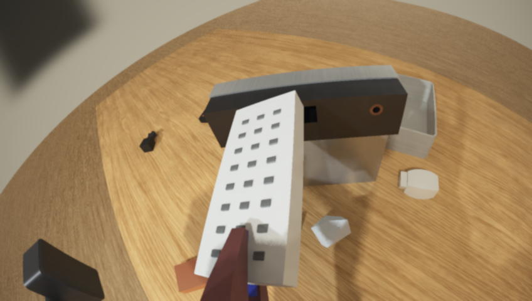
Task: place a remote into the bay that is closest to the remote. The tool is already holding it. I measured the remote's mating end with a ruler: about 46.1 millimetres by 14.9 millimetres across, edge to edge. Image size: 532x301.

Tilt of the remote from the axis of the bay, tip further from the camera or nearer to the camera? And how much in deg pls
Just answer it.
nearer, 3°
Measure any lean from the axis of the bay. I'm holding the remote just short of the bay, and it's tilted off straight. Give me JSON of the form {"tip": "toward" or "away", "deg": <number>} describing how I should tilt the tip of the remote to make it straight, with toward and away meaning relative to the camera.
{"tip": "away", "deg": 3}
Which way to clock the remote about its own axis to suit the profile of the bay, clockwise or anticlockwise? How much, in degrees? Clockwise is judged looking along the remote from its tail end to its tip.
clockwise, 15°
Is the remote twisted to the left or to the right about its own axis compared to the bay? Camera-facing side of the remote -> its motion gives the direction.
left
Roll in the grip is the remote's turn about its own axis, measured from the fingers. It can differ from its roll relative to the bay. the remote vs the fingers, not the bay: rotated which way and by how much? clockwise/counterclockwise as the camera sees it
counterclockwise, 15°
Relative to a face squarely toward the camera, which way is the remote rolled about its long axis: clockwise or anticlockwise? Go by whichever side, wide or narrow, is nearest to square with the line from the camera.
anticlockwise
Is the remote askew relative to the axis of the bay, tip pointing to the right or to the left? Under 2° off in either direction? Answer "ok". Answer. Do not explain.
ok
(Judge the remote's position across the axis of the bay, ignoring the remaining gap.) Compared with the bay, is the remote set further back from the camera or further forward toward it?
Further forward
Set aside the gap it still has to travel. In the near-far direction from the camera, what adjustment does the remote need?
Move it farther from the camera.
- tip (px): (269, 108)
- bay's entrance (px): (285, 116)
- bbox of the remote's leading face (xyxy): [236, 90, 303, 123]
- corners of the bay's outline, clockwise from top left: (252, 112), (316, 105), (317, 122), (257, 127)
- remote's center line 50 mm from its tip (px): (259, 167)
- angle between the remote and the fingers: 7°
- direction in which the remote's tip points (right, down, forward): [0.11, -0.78, 0.61]
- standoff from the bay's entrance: 3.0 mm
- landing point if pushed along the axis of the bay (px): (269, 105)
